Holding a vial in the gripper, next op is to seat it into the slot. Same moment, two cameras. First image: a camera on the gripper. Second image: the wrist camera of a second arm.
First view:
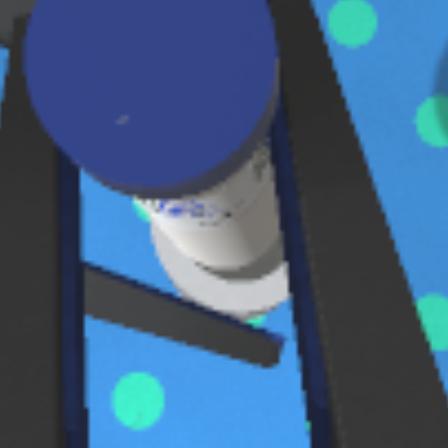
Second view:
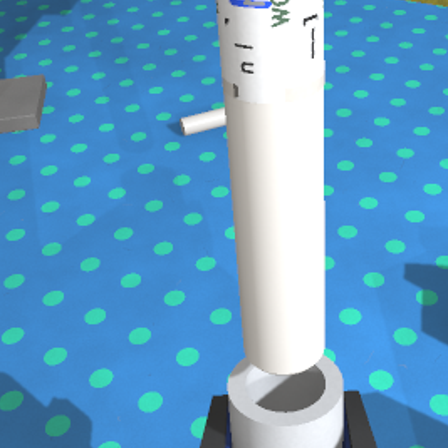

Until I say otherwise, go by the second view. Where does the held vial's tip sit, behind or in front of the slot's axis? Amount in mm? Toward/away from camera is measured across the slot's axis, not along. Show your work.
Leading end at (284, 349), slot at (285, 383)
Gap along the axis ≈ 9.9 mm
Pushed straight in, it lands at (285, 390)
Its miss has a component of 7.5 px toward the viewer
Scale that way ≈ 3.69 px/mm
Offset = 7.5 / 3.69 = 2.0 mm
Answer: 2.0 mm in front

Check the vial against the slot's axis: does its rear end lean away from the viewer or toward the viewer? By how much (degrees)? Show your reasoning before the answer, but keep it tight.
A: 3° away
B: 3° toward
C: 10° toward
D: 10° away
If it were straight, the vial would be seen about 50° from end-on
It's seen about 47° from end-on
Its rear end leans 50 - 47 = 3° toward the viewer, so its leading end points away from the viewer
Answer: B

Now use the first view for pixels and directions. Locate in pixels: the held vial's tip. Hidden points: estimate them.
(224, 202)

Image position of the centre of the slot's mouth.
(239, 214)

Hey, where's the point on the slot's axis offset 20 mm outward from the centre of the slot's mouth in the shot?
(241, 202)

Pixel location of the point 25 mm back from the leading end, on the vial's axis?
(212, 179)

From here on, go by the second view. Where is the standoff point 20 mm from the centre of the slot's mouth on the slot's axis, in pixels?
(282, 297)

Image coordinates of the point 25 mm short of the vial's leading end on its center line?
(279, 235)

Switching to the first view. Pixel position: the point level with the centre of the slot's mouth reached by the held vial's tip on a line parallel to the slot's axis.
(223, 208)

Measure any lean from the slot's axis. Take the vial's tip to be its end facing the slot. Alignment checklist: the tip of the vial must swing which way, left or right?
left

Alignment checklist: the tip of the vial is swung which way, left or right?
right

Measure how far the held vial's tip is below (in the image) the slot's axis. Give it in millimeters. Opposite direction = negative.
-0.7

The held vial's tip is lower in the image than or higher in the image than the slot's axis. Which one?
Higher
